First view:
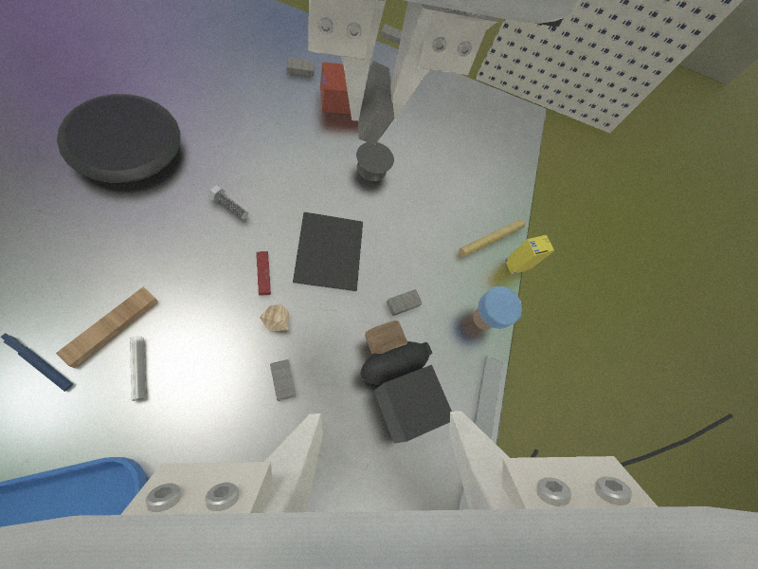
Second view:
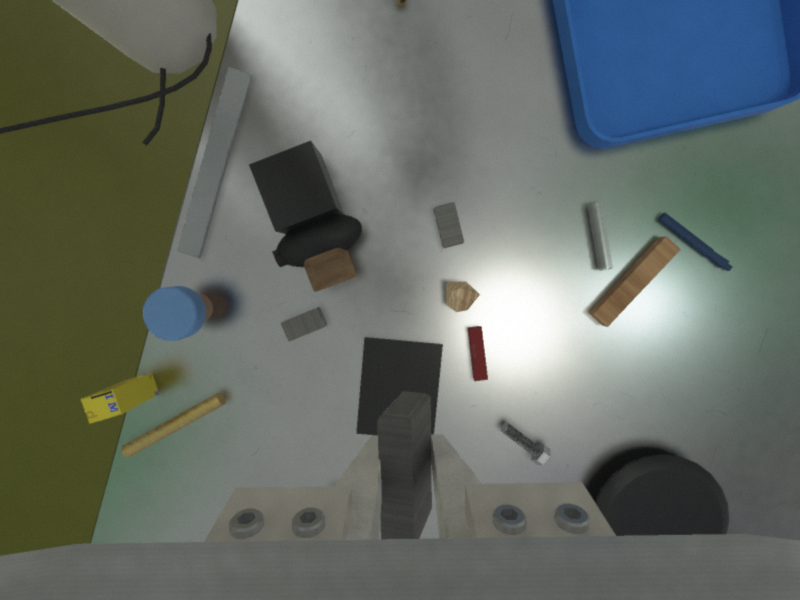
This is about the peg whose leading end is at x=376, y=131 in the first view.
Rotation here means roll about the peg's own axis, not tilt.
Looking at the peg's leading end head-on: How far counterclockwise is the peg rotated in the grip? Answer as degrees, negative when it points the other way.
-18
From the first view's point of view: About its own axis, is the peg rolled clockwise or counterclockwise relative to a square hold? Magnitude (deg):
clockwise, 18 degrees
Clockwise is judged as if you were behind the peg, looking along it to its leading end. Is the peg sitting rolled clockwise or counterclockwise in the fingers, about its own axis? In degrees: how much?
counterclockwise, 18 degrees
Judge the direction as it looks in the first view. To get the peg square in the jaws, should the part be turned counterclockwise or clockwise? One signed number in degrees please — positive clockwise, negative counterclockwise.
-18
